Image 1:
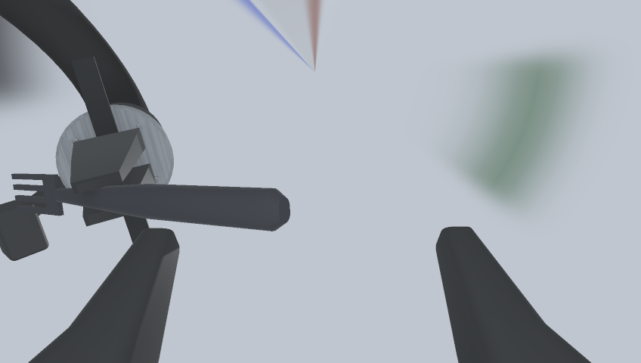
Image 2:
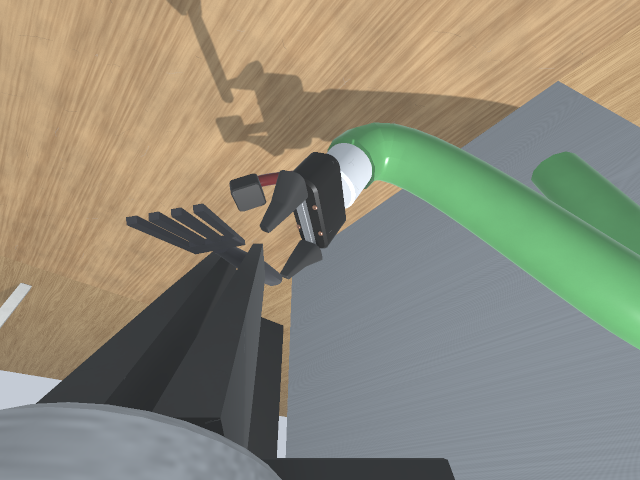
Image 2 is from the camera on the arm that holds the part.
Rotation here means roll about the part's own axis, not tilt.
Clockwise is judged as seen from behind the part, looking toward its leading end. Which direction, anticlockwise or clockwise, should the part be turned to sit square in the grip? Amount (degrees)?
Clockwise, 11 deg

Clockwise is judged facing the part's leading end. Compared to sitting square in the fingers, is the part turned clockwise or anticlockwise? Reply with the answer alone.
Clockwise

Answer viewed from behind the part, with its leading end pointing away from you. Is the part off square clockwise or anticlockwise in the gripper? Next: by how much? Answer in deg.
Anticlockwise, 11 deg

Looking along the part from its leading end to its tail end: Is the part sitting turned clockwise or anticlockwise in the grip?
Clockwise

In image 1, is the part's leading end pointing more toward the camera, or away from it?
Toward
